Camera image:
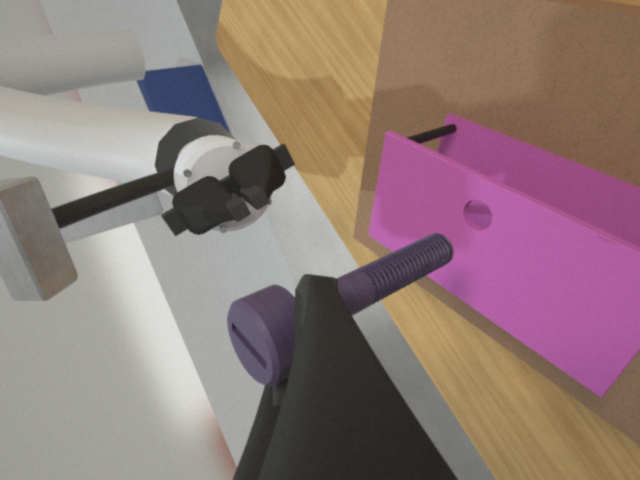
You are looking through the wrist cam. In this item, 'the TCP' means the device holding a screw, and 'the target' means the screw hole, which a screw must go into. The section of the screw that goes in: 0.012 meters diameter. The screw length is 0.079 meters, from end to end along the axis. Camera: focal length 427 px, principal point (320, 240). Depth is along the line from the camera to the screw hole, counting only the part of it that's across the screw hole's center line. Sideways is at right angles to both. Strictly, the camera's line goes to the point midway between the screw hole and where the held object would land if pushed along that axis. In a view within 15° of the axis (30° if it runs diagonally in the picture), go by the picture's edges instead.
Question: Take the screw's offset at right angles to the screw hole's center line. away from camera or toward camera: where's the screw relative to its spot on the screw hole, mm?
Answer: toward camera, 5.9 mm
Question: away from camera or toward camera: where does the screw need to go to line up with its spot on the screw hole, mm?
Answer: away from camera, 5.9 mm
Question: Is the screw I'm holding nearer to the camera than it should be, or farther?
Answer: It's nearer than it should be.
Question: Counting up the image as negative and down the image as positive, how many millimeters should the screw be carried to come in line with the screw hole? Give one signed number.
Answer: -4.4 mm
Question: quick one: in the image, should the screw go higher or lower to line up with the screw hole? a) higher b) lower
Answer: a
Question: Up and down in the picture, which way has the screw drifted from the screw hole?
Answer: Down
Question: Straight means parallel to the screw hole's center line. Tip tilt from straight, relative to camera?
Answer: 3° away from the camera.
